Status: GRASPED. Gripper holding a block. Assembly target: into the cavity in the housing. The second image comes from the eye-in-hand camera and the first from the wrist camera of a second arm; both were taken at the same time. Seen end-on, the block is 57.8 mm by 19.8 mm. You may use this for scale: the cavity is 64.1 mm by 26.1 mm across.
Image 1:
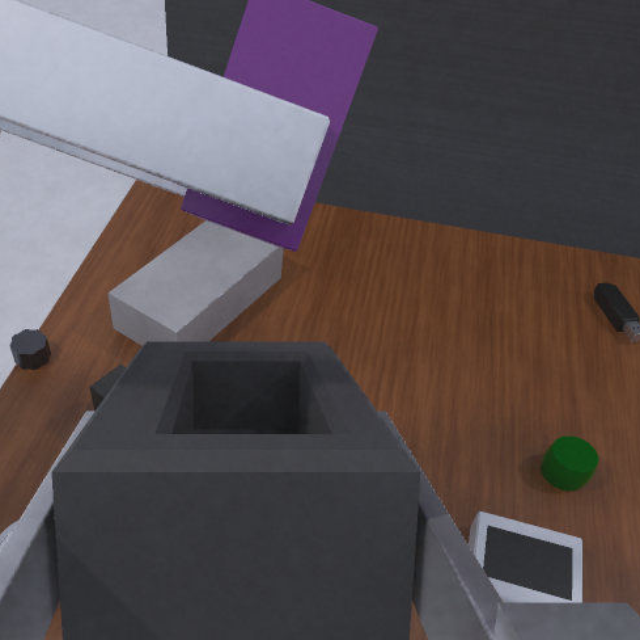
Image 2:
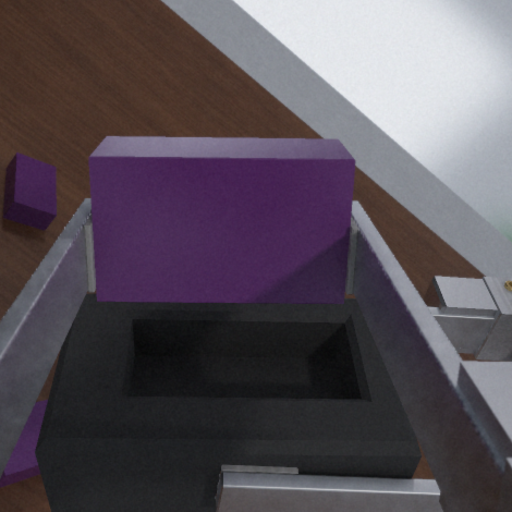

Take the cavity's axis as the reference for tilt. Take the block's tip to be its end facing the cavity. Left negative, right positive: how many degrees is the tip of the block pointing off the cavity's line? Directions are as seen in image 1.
-19°
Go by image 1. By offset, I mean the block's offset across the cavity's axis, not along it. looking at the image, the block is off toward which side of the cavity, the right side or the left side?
the left side
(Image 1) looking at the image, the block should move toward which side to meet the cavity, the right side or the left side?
the right side
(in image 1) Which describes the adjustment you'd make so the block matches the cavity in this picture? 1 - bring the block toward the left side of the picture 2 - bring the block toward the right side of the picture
2
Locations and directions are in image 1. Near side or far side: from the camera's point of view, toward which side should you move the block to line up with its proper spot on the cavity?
Near side
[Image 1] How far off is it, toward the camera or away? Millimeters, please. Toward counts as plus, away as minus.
-7 mm
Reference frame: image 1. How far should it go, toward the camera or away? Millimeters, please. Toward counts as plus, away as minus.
+7 mm
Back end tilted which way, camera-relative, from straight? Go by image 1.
Away from the camera.
